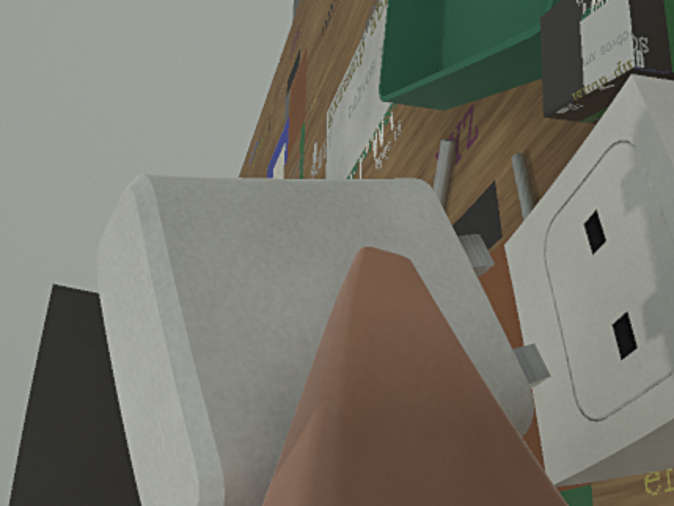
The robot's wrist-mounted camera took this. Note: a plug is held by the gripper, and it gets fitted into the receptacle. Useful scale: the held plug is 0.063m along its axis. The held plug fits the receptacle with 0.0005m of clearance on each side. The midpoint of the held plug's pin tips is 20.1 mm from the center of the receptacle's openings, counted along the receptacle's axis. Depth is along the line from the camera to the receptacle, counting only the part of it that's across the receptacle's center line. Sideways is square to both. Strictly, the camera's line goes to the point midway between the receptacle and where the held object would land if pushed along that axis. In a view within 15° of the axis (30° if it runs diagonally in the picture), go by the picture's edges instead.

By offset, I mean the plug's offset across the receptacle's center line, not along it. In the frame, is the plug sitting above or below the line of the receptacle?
Below
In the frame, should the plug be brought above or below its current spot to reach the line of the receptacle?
Above
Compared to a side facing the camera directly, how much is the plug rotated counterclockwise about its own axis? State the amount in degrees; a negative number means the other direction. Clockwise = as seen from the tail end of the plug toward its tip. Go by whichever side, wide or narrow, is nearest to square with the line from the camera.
20.4
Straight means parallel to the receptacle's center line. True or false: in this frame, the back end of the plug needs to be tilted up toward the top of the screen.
True
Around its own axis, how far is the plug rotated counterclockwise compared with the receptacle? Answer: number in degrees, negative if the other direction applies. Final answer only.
0.8
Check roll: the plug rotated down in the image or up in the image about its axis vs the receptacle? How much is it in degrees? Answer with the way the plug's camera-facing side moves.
up, 0.8°
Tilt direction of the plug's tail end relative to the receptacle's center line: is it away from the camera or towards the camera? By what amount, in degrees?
towards, 19.8°
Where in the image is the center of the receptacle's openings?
(609, 282)
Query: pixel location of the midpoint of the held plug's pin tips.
(508, 308)
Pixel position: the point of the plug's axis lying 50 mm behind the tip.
(233, 352)
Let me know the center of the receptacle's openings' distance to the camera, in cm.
13.3 cm
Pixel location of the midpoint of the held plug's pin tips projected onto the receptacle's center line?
(512, 280)
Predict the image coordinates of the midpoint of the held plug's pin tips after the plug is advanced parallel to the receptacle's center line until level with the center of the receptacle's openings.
(606, 308)
